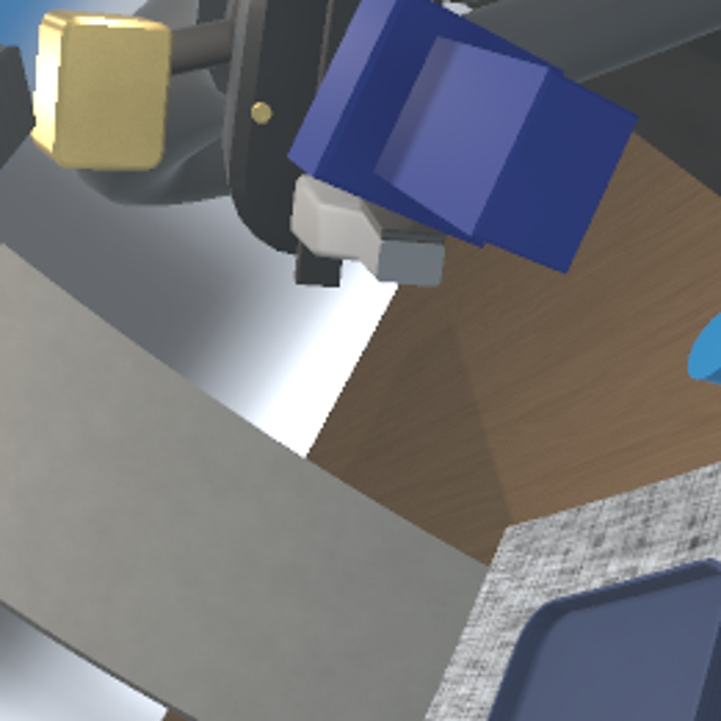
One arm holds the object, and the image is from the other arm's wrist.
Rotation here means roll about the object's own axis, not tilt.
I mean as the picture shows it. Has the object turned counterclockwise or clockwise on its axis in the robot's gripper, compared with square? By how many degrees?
clockwise, 19.0 deg
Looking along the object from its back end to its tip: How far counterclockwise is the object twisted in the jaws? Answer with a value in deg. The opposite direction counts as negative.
19.0
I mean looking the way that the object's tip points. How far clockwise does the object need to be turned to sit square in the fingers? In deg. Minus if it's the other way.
19.0
